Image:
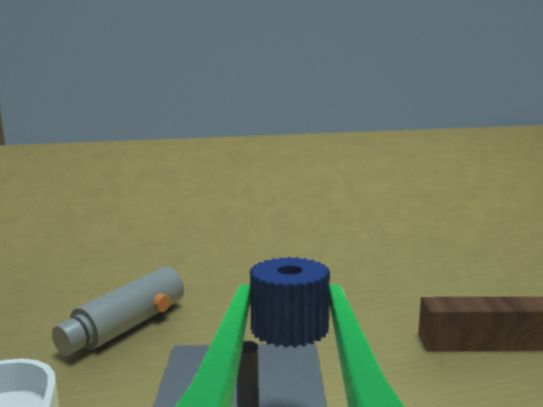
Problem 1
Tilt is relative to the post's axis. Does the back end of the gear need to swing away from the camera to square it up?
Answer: No
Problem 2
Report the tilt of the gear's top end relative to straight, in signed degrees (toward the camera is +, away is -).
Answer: -4°
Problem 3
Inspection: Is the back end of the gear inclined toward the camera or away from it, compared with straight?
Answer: The back end is inclined 4° away from the camera.
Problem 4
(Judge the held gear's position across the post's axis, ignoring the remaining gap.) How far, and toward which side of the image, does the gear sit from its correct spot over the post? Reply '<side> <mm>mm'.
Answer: right 15.5mm
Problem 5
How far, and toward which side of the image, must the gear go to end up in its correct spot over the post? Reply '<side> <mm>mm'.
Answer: left 15.5mm
